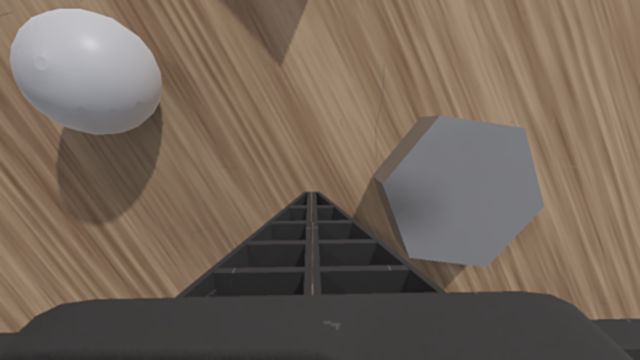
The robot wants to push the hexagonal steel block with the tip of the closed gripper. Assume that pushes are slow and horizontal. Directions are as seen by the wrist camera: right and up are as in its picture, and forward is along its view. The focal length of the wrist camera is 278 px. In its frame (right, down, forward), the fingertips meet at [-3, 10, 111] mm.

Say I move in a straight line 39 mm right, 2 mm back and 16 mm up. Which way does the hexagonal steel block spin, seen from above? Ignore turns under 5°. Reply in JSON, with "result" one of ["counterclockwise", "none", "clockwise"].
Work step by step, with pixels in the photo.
The push goes from [311, 205] to [411, 166].
In the photo, it goes mostly right.
The center of mass is at [452, 190].
The push's line passes above the center of mass.
Pushing right, above the center of mass, turns it clockwise.
Answer: {"result": "clockwise"}

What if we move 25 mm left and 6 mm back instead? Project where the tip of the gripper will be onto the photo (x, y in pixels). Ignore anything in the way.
[246, 206]
